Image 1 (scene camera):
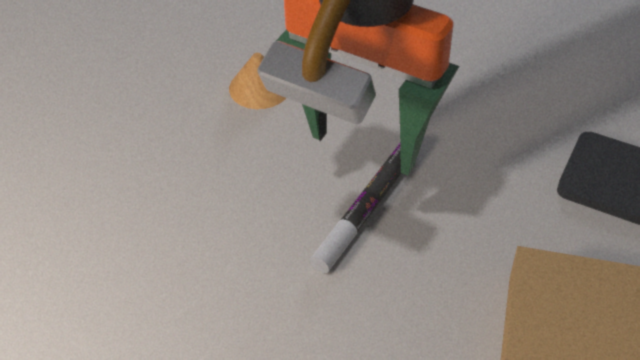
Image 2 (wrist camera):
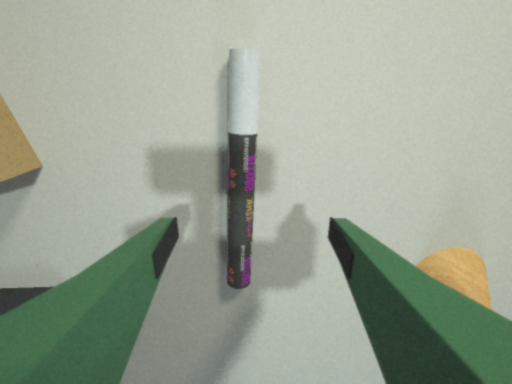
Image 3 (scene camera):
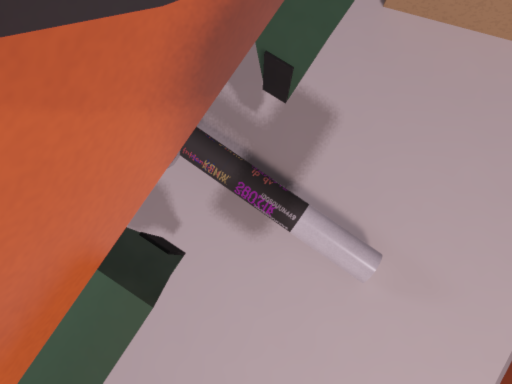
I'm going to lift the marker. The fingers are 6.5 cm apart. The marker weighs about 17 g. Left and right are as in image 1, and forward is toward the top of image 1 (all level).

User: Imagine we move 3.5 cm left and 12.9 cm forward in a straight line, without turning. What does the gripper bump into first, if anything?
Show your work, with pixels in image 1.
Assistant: Path of the gripper's tip: [362, 152] to [315, 39]
Height above the table: 5.5 cm to 5.5 cm
Nothing is in the way.
Answer: Nothing
